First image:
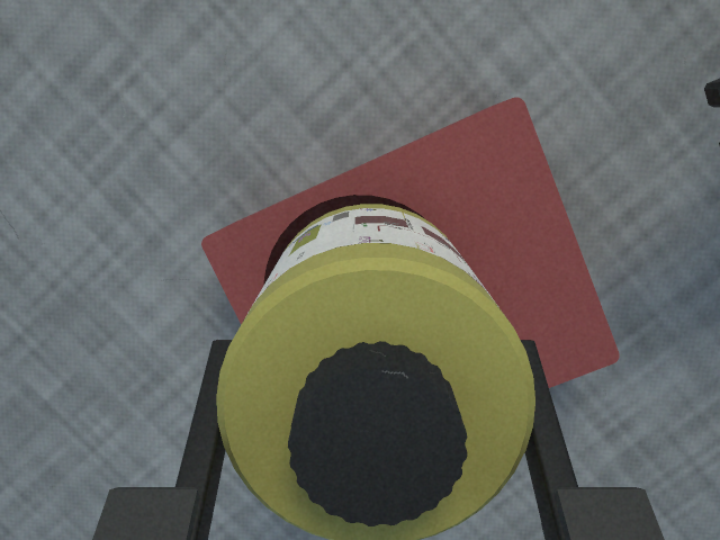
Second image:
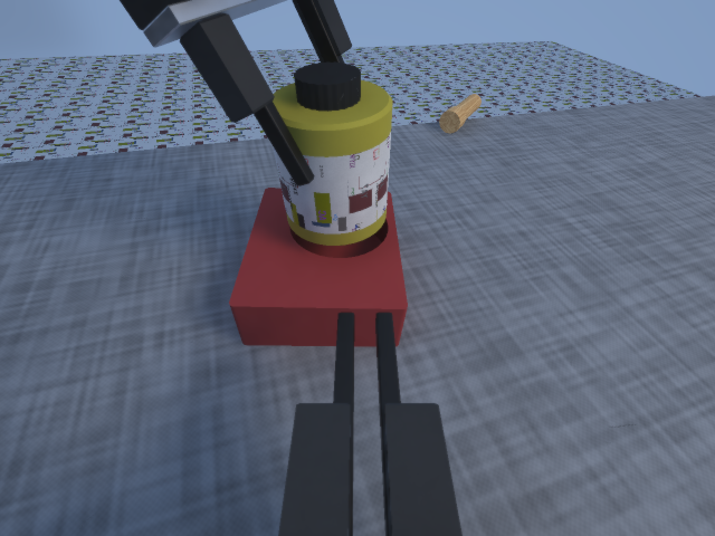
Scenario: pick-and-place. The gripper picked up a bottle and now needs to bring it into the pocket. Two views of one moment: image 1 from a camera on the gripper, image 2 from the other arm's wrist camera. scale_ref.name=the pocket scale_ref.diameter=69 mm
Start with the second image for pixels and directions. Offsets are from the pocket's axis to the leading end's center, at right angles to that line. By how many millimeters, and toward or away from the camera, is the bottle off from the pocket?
3.4 mm toward the camera.

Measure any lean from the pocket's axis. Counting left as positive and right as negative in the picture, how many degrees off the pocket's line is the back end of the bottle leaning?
3°

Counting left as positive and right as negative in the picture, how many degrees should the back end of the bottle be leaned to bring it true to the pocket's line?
-3°

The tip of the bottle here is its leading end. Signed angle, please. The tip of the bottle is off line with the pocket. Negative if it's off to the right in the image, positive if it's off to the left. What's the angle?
-3°

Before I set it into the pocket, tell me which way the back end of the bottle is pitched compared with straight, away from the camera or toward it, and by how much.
Toward the camera by 2°

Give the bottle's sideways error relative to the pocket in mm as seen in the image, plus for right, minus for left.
-1.6 mm
